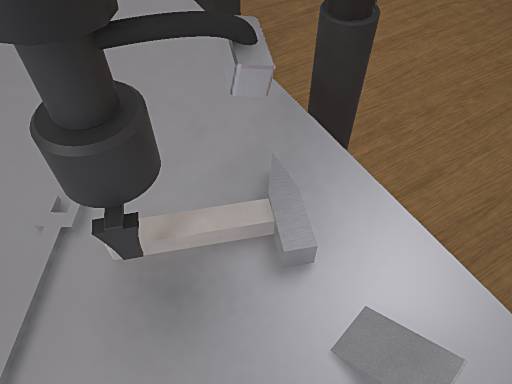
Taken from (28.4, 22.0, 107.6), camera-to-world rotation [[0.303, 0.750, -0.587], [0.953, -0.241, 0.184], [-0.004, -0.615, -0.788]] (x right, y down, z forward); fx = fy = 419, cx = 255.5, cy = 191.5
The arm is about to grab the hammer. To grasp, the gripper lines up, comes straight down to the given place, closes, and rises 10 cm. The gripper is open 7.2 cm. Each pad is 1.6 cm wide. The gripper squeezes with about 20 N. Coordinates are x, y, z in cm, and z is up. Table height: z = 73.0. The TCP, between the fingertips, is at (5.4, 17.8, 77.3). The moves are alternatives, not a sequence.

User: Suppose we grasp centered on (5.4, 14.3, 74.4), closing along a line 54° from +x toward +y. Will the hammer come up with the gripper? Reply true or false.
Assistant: false

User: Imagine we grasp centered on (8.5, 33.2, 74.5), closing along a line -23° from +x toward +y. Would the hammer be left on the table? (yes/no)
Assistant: yes
